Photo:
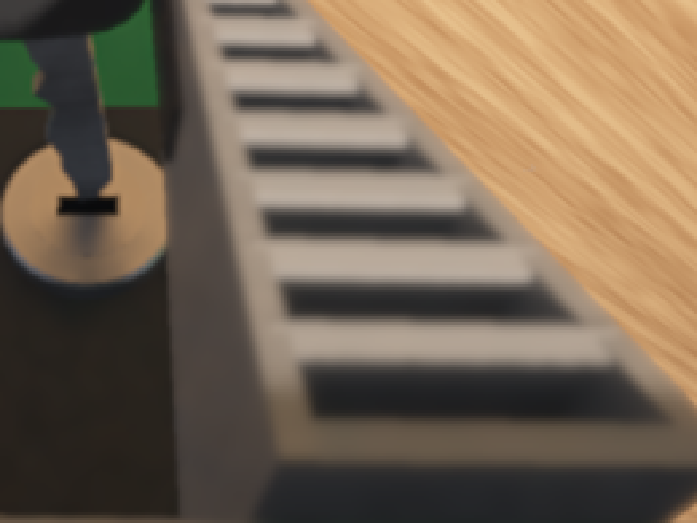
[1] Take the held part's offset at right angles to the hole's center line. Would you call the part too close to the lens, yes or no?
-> No
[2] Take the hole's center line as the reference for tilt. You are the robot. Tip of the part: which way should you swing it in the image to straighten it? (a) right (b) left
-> b
